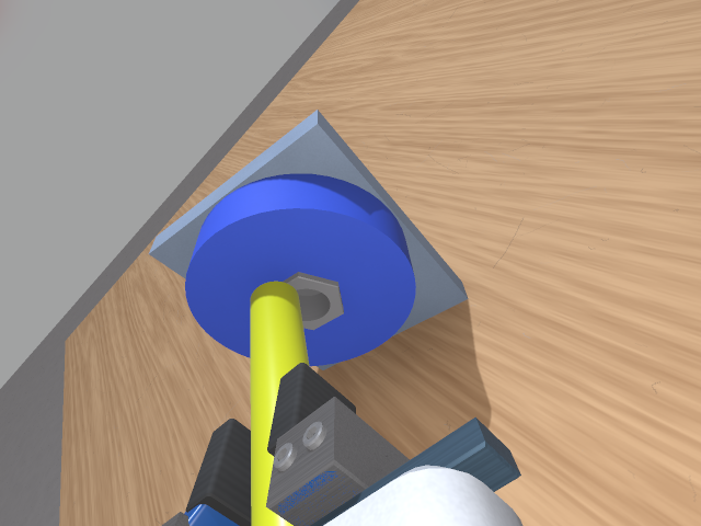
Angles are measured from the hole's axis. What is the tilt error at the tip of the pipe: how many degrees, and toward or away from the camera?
9° away from the camera
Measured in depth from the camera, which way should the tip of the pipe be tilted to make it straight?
Toward the camera
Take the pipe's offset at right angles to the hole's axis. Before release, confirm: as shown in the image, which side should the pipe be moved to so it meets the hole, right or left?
Right
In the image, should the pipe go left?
No
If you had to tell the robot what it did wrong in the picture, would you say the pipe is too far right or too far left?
I'd say it's too far left.
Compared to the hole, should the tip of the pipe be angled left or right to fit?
Right.
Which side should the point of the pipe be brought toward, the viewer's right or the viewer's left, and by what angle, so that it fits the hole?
The viewer's right, 7°
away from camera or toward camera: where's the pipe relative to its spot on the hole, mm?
toward camera, 5.7 mm
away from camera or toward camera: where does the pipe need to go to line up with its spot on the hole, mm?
away from camera, 5.7 mm
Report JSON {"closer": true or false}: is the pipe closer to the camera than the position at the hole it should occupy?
{"closer": true}
